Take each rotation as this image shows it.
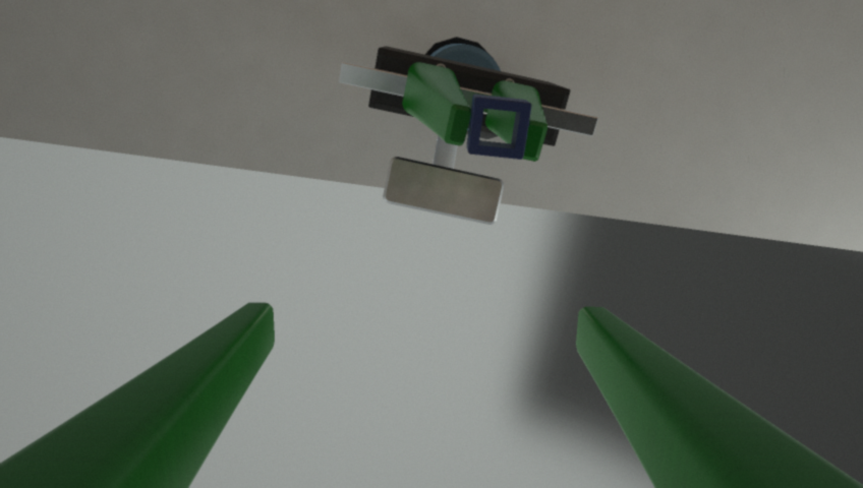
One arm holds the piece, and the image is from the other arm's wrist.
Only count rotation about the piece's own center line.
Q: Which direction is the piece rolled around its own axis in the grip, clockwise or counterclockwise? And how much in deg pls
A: Counterclockwise, 5.8 degrees

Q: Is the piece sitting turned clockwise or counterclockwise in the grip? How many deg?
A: Counterclockwise, 5.8 degrees
